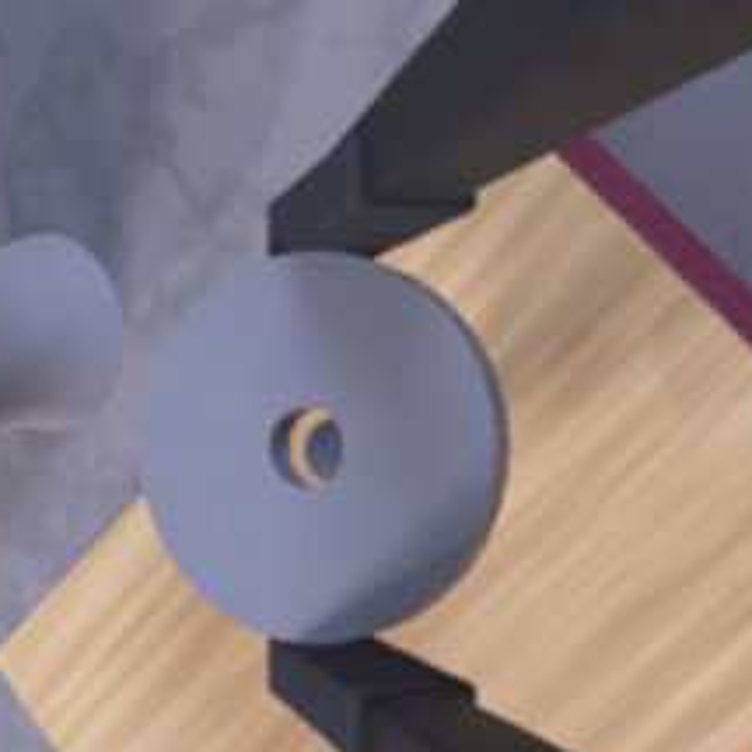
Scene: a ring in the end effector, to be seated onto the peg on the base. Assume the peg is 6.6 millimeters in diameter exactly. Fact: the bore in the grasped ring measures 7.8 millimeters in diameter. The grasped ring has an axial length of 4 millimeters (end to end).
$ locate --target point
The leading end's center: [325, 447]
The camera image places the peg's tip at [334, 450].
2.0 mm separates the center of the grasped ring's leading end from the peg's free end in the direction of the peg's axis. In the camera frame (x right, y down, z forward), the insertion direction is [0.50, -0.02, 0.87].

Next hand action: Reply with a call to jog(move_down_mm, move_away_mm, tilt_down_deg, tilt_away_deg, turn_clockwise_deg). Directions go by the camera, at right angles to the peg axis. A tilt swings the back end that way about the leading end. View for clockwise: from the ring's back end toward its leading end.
jog(0.4, -0.1, 1, 0, 0)
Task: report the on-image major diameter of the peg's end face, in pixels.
67
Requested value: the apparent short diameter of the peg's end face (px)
61
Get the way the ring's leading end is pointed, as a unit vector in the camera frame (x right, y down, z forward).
[0.50, 0.00, 0.87]
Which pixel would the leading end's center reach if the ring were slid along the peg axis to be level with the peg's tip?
[333, 447]
